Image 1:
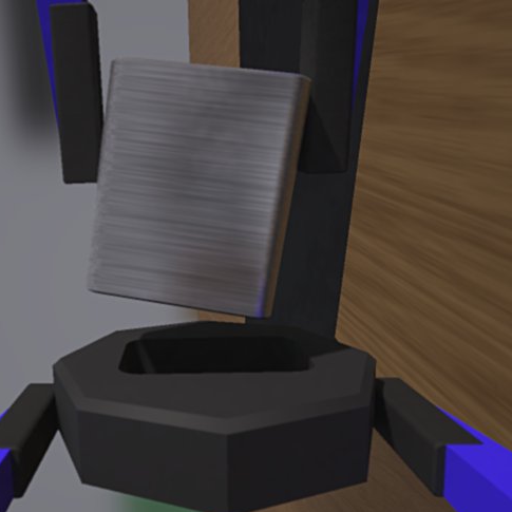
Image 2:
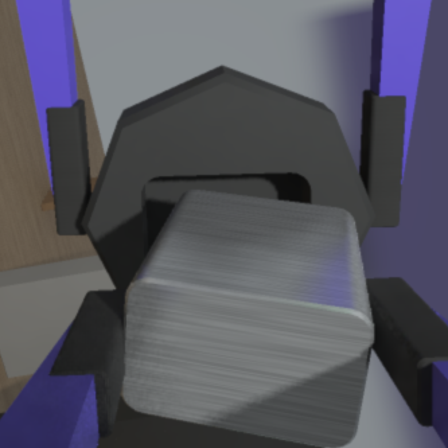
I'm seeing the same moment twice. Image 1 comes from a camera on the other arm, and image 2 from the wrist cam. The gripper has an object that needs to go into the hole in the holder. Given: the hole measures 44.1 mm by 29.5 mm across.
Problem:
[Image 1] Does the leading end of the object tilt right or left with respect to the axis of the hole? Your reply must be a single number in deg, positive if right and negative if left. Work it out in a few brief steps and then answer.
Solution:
Leading end at [179, 295]
30 mm back along its center line: [198, 169]
If it were straight, that would be at [176, 168]
The difference has a component of 21.7 px right
At about 4.33 px/mm, that's 21.7 / 4.33 = 5.0 mm
Its back end leans asin(5.0 / 30) = 10° that way, so its leading end points left
Answer: -10
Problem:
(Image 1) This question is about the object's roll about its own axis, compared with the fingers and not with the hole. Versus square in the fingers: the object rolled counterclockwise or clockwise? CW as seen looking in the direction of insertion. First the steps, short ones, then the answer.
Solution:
Across its leading end, its midline runs from [98, 282] to [264, 309]
Square in the fingers, that would run from [96, 284] to [263, 307]
So it's rolled about 8° clockwise
Answer: clockwise
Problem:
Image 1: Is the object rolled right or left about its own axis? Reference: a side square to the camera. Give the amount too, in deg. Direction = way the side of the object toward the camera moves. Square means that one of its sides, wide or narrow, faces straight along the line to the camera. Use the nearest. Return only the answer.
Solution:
4 deg left
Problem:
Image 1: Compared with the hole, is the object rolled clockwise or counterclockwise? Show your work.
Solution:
Across its leading end, its midline runs from [98, 282] to [264, 309]
Matched to the hole, that would run from [96, 284] to [263, 307]
So it's rolled about 6° clockwise
Answer: clockwise
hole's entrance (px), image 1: [212, 353]
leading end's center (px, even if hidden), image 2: [260, 250]
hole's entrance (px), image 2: [226, 228]
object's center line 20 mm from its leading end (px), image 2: [253, 287]
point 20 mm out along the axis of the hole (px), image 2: [230, 259]
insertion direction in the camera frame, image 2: [0.03, -0.28, 0.96]
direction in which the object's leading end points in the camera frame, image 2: [0.20, -0.28, 0.94]
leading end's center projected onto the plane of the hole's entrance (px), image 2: [255, 228]
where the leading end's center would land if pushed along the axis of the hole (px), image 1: [181, 353]
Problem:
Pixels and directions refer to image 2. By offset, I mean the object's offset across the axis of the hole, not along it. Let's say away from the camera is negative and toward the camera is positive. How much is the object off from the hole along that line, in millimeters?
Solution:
-1.7 mm
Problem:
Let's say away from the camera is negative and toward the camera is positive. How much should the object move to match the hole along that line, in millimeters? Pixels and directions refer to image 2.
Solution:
+1.7 mm
